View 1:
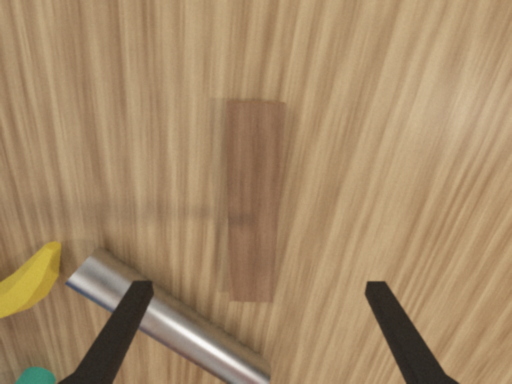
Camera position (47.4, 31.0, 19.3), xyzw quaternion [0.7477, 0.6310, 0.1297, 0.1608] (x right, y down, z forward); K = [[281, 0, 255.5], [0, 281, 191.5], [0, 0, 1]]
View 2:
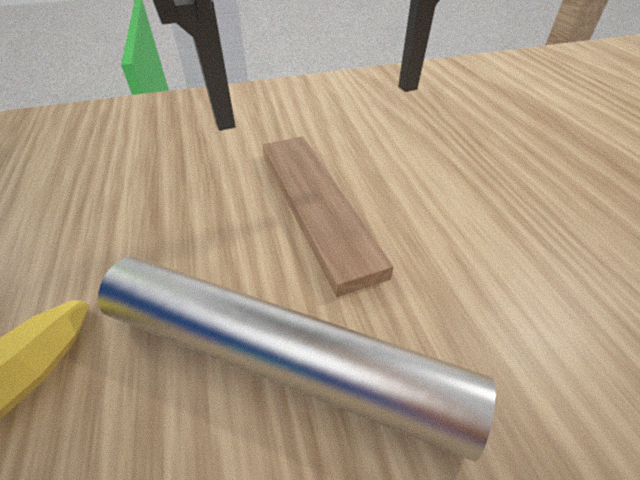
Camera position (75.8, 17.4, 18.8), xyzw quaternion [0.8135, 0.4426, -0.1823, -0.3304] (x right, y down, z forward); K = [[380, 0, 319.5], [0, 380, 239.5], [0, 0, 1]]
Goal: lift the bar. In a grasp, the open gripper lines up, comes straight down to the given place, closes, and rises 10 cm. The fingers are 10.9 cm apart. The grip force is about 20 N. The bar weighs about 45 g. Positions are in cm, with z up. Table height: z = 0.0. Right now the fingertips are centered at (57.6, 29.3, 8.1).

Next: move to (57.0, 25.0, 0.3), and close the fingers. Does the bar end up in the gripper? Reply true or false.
false

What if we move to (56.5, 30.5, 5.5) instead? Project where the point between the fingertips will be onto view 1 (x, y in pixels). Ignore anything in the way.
(276, 237)

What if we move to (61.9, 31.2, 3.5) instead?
(294, 284)

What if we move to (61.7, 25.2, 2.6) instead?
(214, 283)

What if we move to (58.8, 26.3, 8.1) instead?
(208, 311)

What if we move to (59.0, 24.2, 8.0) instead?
(171, 316)

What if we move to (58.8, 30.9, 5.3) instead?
(288, 266)

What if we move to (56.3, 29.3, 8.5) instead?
(254, 272)

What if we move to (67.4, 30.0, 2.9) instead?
(286, 332)
